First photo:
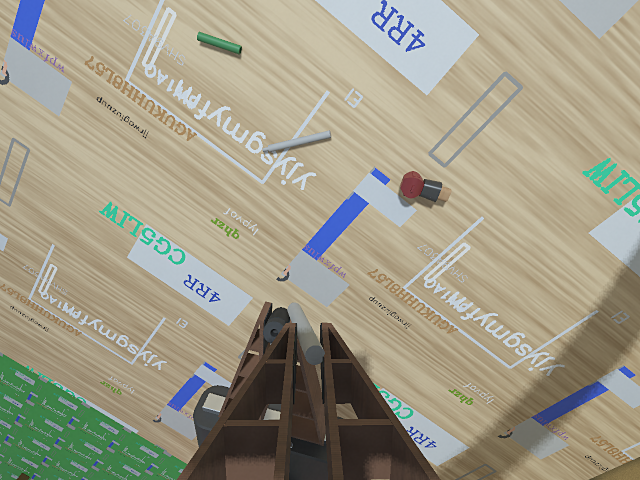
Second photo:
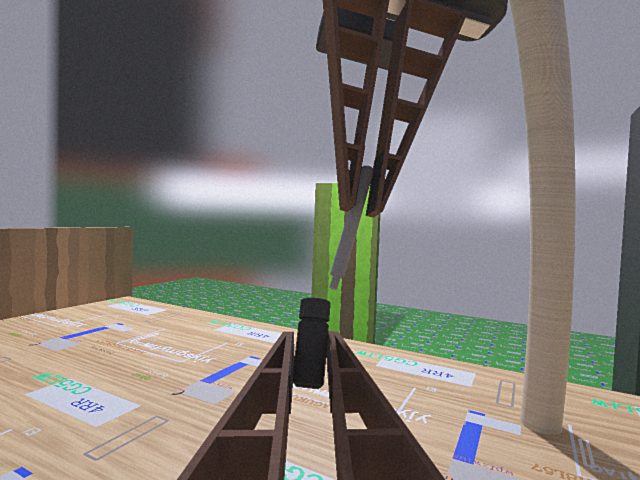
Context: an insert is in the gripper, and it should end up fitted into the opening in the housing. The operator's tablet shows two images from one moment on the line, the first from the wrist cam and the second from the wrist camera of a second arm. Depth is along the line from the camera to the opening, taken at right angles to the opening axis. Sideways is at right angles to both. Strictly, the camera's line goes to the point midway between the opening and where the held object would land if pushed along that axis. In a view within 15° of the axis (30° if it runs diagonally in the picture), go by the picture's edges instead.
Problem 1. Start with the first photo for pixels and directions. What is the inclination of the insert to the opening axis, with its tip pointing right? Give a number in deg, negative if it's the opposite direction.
-11

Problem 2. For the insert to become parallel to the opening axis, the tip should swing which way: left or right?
right

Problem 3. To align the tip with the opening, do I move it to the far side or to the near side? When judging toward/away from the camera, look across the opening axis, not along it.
far side
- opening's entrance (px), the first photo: (274, 333)
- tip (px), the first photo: (292, 306)
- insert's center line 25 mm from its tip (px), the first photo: (299, 319)
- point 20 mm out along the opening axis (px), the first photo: (268, 345)
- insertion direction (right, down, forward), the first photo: [0.03, -0.06, 1.00]
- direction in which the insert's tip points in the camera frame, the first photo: [-0.17, -0.06, 0.98]
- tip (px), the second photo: (333, 288)
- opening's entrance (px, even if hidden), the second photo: (315, 300)
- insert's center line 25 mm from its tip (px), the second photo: (346, 241)
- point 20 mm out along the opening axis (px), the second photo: (320, 255)
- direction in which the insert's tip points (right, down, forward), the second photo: [-0.29, 0.88, -0.39]
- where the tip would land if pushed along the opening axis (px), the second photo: (331, 311)
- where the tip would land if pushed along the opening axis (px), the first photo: (294, 301)

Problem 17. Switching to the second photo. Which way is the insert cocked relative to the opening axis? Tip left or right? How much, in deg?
11 degrees left

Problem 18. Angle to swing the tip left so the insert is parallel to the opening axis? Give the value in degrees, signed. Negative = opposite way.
-11
